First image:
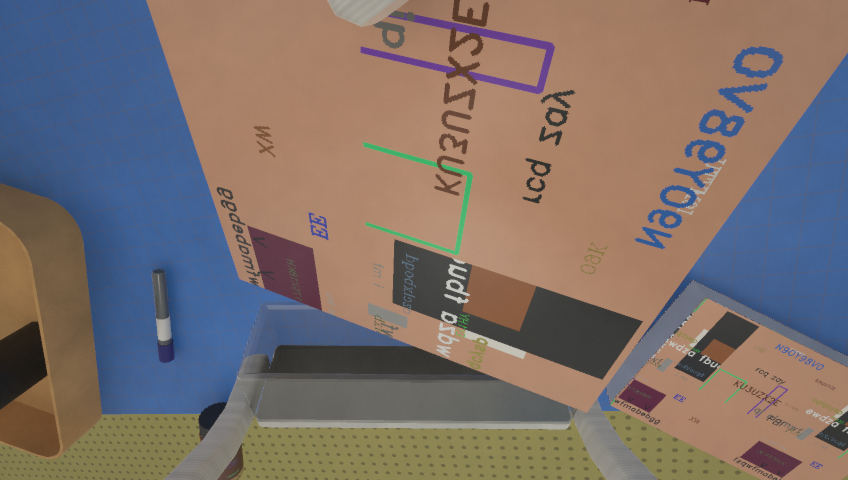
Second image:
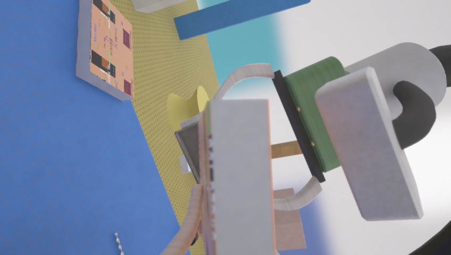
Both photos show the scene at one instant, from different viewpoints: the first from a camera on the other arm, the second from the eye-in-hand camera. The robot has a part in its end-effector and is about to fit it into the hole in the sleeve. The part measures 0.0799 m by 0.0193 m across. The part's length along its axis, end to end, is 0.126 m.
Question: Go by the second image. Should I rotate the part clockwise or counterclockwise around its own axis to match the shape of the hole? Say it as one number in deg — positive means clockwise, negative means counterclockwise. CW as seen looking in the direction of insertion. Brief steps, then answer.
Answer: Across its leading end, its midline runs from (200, 173) to (222, 172)
Matched to the hole, that would run from (201, 177) to (221, 168)
So it's rolled about 22° clockwise
So: -22
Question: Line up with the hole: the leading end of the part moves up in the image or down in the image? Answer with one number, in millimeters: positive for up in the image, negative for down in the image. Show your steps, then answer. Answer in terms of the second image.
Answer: Leading end at (211, 172), hole at (206, 170)
Gap along the axis ≈ 16.3 mm
Pushed straight in, it lands at (210, 168)
Its miss has a component of 1.4 px up in the image
Scale that way ≈ 1.12 px/mm
Offset = 1.4 / 1.12 = 1.2 mm
So: -1.2
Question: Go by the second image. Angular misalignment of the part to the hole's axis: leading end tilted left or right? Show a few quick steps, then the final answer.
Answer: Leading end at (211, 172)
50 mm back along its center line: (217, 184)
If it were straight, that would be at (215, 189)
The difference has a component of 2.2 px right
At about 1.62 px/mm, that's 2.2 / 1.62 = 1.4 mm
Its back end leans asin(1.4 / 50) = 2° that way, so its leading end points left
So: left
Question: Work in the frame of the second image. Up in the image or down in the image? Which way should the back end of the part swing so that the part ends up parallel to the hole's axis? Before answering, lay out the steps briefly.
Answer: Leading end at (211, 172)
50 mm back along its center line: (217, 184)
If it were straight, that would be at (215, 189)
The difference has a component of 5.3 px up in the image
At about 1.61 px/mm, that's 5.3 / 1.61 = 3.3 mm
Its back end leans asin(3.3 / 50) = 4° that way, so its leading end points down in the image
So: down
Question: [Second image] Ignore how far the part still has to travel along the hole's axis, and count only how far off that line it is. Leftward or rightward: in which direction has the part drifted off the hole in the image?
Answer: Rightward
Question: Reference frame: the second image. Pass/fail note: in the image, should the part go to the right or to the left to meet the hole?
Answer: To the left
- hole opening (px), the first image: (414, 338)
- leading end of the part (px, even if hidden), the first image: (414, 308)
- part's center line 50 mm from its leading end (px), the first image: (431, 103)
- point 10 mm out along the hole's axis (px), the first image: (415, 313)
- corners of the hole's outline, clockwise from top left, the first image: (268, 307), (561, 309), (580, 373), (247, 370)
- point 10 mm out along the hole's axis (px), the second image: (206, 172)
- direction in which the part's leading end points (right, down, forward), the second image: [-0.13, 0.03, 0.99]
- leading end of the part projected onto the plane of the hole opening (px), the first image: (413, 350)
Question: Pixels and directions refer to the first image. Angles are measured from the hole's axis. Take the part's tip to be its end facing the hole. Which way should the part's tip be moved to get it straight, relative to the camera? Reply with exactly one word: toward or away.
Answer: toward
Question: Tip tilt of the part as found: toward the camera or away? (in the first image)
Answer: As found, the tip is tilted 3° away from the camera.
